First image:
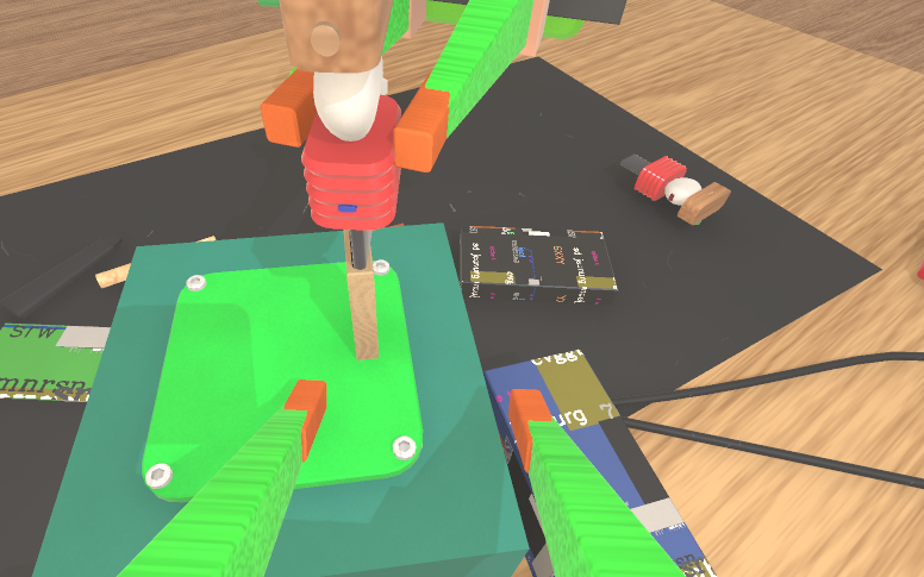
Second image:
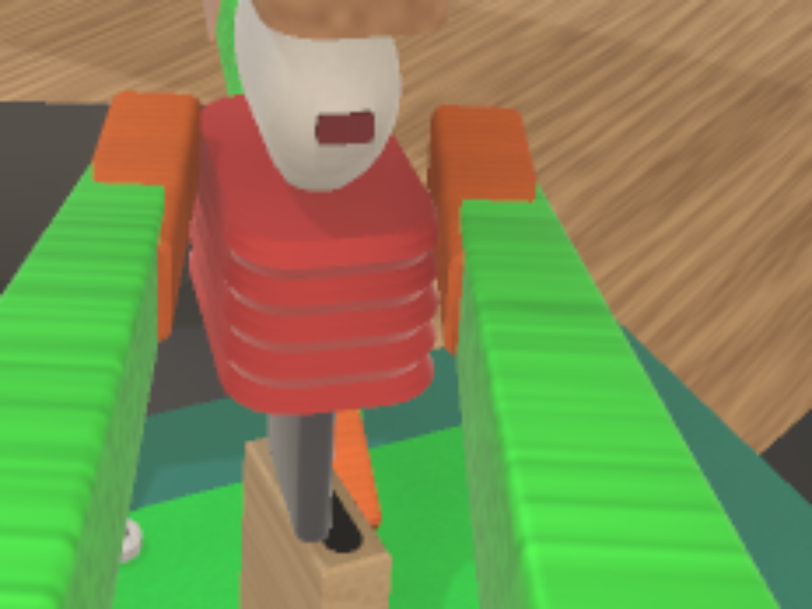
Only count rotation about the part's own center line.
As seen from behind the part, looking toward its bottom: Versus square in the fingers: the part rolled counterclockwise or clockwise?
counterclockwise
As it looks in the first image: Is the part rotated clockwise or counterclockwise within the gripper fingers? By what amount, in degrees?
14° counterclockwise
